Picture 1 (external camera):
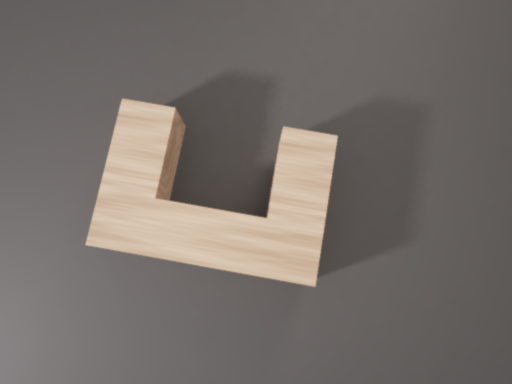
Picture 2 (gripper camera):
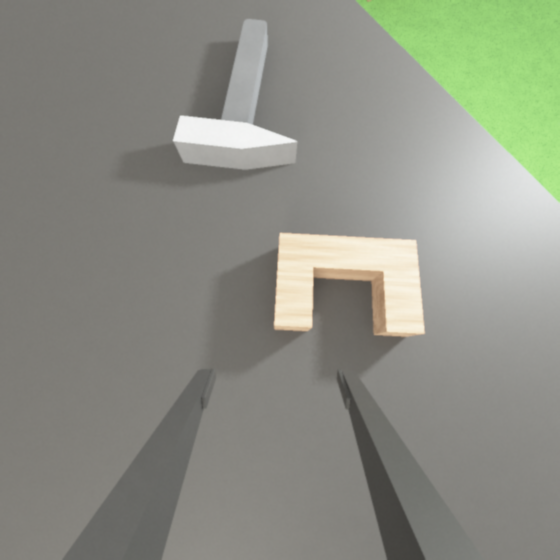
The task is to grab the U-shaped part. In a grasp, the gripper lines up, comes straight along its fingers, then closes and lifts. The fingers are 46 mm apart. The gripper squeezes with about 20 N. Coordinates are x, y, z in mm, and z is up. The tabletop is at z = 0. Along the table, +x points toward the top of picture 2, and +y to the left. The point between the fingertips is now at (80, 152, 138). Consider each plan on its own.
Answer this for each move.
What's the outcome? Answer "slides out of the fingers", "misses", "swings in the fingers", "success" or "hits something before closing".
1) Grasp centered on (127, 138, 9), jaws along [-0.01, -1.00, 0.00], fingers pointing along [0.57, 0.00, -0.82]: success
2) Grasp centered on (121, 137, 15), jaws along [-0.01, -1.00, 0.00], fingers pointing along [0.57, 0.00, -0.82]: success
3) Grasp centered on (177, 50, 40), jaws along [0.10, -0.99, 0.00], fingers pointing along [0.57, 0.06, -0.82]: misses
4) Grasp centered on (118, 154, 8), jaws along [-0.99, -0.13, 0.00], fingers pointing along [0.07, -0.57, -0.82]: slides out of the fingers
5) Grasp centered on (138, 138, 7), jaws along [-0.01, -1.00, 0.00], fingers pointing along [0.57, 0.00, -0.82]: success
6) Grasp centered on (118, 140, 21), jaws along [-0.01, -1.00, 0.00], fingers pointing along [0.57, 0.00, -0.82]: success
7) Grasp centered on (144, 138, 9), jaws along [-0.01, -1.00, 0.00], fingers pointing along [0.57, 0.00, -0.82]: success
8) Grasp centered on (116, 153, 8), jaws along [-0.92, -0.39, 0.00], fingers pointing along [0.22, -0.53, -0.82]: slides out of the fingers
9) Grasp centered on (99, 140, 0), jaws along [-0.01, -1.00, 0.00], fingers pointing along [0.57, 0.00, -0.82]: hits something before closing
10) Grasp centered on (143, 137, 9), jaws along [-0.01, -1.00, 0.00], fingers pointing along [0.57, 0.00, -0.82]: success
